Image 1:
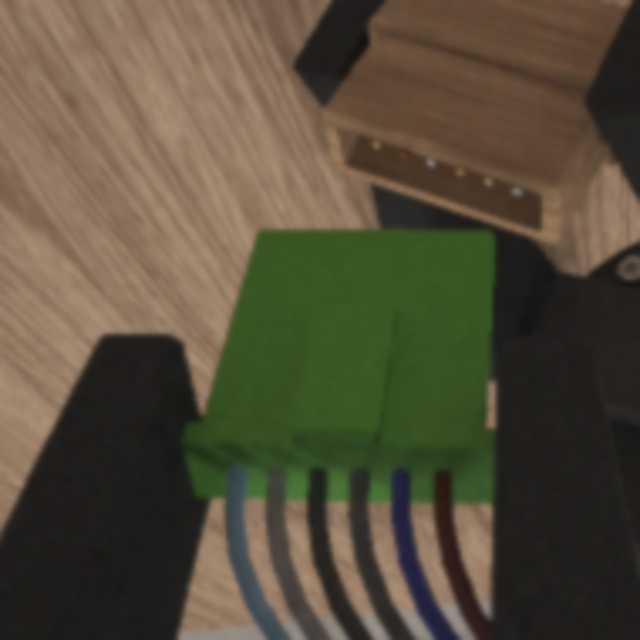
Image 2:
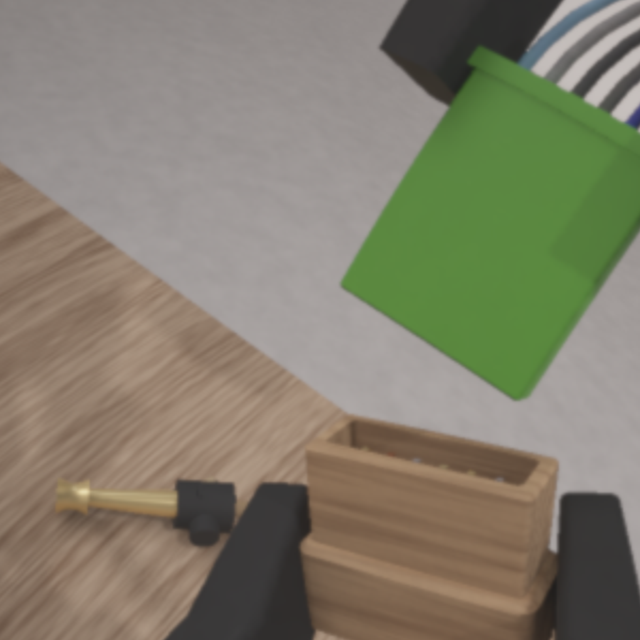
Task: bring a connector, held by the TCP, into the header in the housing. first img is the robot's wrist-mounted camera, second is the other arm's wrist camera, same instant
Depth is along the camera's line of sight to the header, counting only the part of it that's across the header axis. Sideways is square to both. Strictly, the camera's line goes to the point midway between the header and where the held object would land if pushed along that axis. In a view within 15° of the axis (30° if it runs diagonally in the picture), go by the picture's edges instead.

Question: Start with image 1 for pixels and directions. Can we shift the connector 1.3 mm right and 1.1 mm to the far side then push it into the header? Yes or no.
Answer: No. Tilt the connector's back end 13 degrees left and 27 degrees to the far side, pivoting on its leading end. Then make that move, and slide it straight in.
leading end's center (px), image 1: [375, 252]
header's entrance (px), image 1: [438, 179]
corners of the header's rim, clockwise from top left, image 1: [335, 126], [542, 194], [542, 233], [344, 166]
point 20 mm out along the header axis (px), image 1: [336, 346]
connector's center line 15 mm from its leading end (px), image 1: [356, 366]
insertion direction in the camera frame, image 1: [0.41, -0.81, 0.42]
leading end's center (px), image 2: [432, 341]
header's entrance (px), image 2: [430, 450]
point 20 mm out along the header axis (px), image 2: [436, 251]
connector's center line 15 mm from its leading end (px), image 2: [517, 208]
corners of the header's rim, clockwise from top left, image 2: [323, 441], [353, 419], [541, 460], [522, 487]
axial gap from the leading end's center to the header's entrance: 10.8 mm
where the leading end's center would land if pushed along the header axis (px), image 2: [429, 442]
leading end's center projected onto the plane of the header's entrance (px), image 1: [429, 166]
